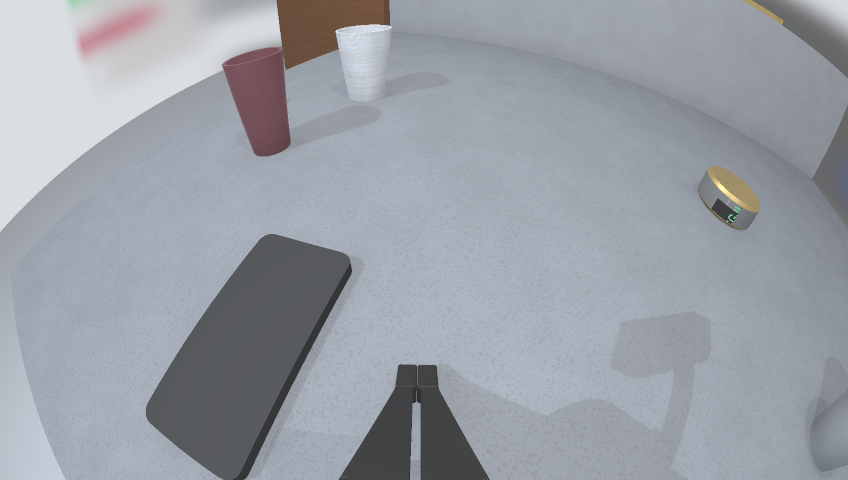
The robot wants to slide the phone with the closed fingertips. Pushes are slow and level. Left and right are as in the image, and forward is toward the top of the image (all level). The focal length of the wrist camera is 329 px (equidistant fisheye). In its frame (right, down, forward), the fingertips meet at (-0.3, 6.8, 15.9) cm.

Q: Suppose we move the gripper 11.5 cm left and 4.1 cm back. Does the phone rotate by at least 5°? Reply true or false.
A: true

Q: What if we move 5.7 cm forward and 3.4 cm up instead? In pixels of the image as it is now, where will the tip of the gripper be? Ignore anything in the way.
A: (419, 246)

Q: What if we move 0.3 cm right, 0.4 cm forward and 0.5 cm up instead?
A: (423, 361)
